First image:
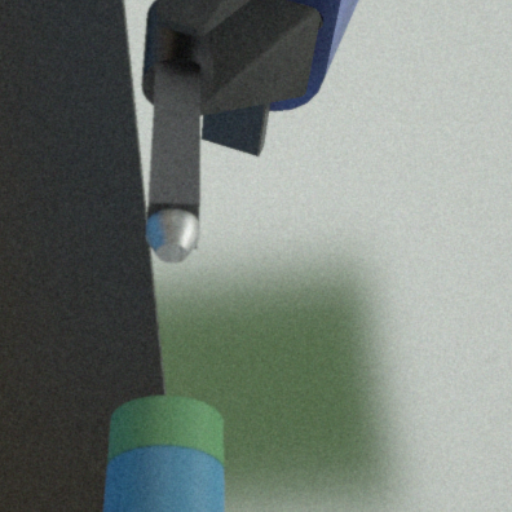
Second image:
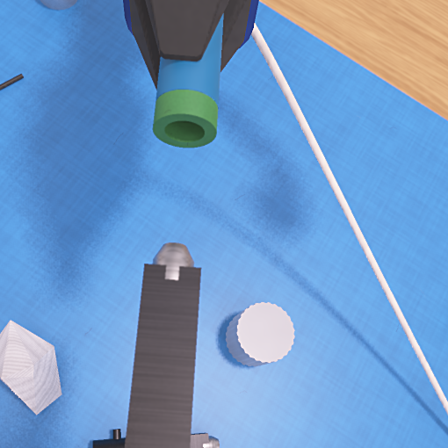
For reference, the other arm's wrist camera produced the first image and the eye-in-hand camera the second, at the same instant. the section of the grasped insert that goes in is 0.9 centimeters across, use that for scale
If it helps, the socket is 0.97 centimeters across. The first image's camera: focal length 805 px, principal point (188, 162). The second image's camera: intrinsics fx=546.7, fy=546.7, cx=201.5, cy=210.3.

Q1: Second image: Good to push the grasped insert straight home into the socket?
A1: Yes. It's lined up and straight, so push it straight in.
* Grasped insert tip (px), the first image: (172, 253)
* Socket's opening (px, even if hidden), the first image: (167, 422)
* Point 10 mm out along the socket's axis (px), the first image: (169, 358)
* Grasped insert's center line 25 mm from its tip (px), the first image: (175, 145)
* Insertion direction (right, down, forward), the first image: [-0.01, 0.72, -0.69]
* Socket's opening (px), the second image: (184, 131)
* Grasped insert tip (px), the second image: (174, 246)
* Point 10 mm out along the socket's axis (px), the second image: (181, 168)
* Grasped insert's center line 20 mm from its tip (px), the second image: (167, 338)
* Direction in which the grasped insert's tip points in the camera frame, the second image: [0.06, -0.92, 0.40]
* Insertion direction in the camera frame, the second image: [0.06, -0.92, 0.40]
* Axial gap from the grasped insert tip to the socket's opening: 29 mm
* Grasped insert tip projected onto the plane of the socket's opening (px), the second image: (184, 131)
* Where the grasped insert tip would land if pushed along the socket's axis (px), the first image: (167, 422)
